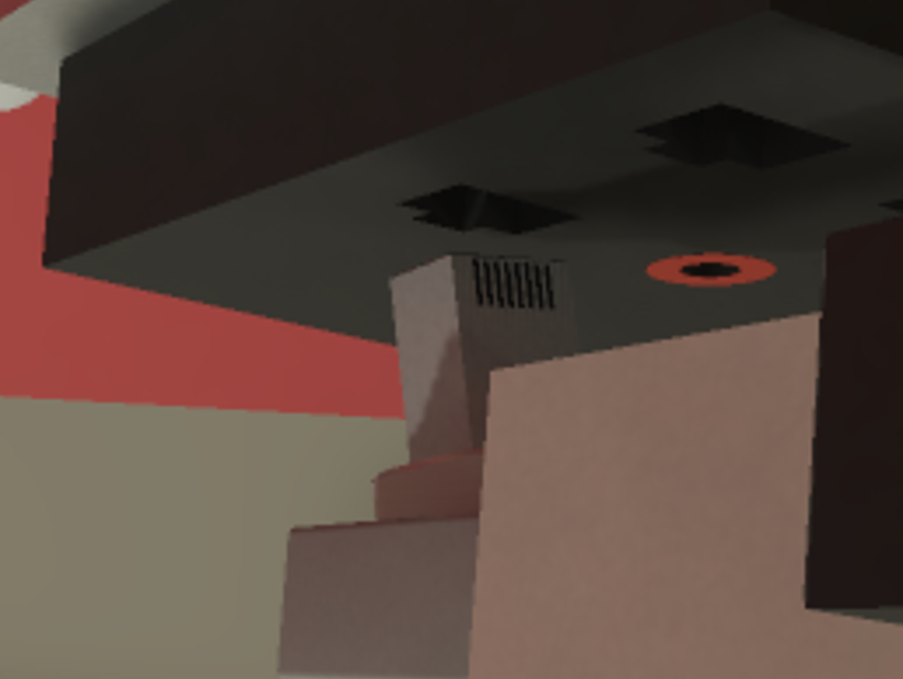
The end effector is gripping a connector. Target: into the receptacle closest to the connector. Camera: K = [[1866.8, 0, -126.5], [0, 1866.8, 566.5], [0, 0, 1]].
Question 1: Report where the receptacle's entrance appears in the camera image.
(489, 210)

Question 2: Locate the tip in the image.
(478, 267)

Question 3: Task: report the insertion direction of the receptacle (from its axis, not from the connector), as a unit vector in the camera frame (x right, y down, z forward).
[0.10, -0.99, 0.08]

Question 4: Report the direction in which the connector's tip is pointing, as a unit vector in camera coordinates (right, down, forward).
[-0.07, -0.99, 0.11]

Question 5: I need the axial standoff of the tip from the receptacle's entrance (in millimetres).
4

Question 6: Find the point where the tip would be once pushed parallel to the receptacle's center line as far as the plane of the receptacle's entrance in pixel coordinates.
(482, 217)

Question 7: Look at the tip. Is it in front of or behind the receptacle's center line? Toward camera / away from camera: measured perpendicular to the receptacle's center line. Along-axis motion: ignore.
Behind

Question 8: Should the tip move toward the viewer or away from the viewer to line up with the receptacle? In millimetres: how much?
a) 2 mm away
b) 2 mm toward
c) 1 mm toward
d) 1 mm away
b

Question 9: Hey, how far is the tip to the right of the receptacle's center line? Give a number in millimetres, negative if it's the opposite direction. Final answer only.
0

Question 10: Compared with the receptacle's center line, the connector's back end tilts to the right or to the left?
Right

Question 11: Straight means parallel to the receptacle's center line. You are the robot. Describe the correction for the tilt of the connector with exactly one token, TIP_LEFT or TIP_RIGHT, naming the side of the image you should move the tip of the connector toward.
TIP_RIGHT
